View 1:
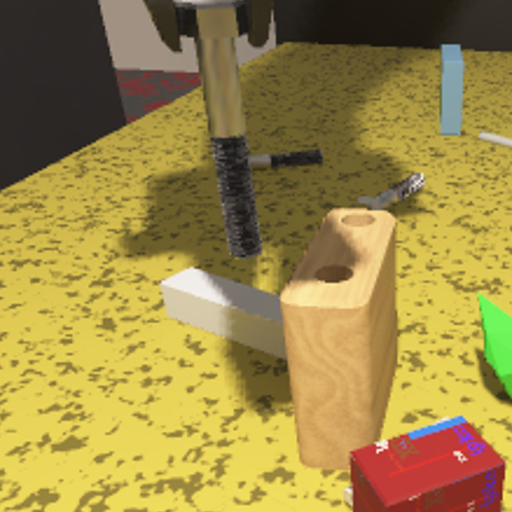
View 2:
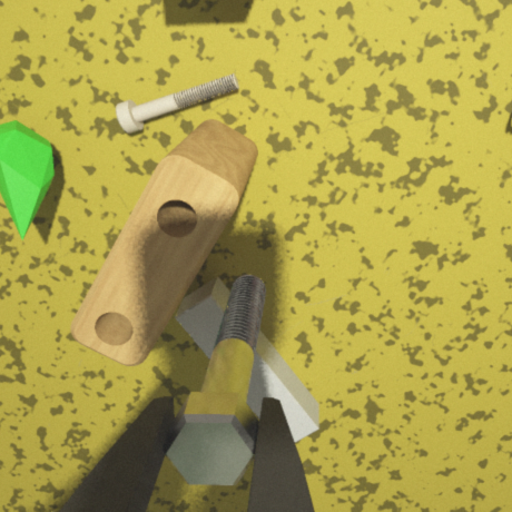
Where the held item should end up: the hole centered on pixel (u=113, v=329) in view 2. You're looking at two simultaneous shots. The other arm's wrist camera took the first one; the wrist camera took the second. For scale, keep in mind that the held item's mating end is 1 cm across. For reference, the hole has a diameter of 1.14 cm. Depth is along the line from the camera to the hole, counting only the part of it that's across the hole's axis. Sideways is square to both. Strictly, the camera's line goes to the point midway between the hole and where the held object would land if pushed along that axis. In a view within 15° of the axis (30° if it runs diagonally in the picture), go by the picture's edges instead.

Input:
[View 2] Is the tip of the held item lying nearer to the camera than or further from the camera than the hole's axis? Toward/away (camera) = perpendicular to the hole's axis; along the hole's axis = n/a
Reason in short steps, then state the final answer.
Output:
View 2: tip at [249, 289], hole at [113, 329]
View 1: tip at [245, 252], hole at [358, 219]
Let g be the gap along the axis, d the offset away from view 2's camera, and s the offset to the right in view 2
s ≈ 31.1 mm
In view 2 it looks -27.2 mm out along the axis: 0.58 g + 0.81 d - 0.12 s = -27.2
In view 1 it looks -8.7 mm out along the axis: 0.93 g + 0.37 d + 0.03 s = -8.7
Solving: g = 1.6 mm, d = -30.1 mm
Answer: nearer
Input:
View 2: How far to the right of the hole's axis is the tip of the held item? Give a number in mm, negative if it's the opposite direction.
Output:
+31.1
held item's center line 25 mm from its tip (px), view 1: [233, 168]
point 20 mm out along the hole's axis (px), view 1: [355, 159]
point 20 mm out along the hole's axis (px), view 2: [88, 368]
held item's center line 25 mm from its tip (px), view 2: [238, 334]
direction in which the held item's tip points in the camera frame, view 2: [-0.01, -0.29, 0.96]
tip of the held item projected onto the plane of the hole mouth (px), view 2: [249, 286]
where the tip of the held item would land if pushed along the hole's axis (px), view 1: [246, 257]
